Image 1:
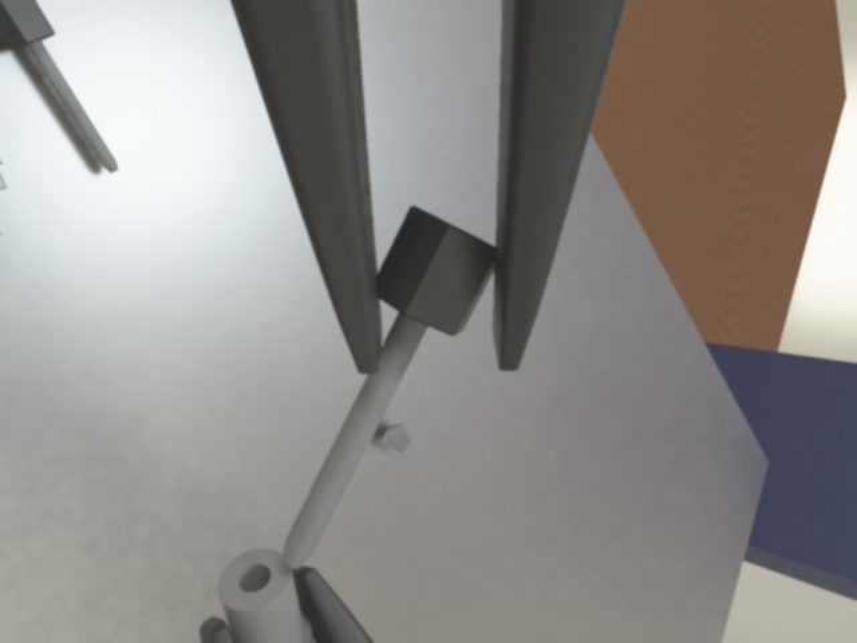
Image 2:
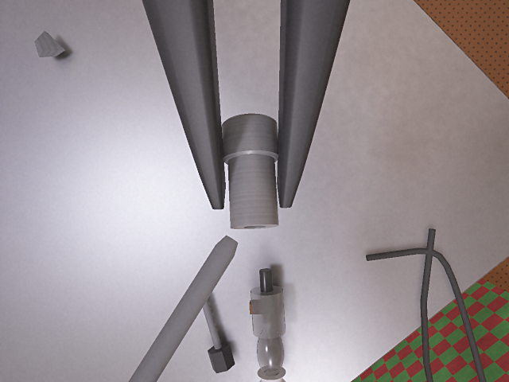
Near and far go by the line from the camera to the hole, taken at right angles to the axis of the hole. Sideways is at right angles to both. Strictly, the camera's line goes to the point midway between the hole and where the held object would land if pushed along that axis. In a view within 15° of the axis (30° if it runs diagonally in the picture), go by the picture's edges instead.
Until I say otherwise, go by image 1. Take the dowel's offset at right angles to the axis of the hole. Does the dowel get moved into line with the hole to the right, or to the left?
left
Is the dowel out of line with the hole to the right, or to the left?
right
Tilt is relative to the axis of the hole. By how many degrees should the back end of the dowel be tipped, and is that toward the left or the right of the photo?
34°, toward the left.
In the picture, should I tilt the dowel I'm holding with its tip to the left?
No
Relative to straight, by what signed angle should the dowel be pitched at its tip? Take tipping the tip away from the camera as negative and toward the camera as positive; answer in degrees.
-8°
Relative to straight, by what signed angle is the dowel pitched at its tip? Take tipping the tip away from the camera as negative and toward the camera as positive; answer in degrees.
+8°
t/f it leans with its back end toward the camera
false
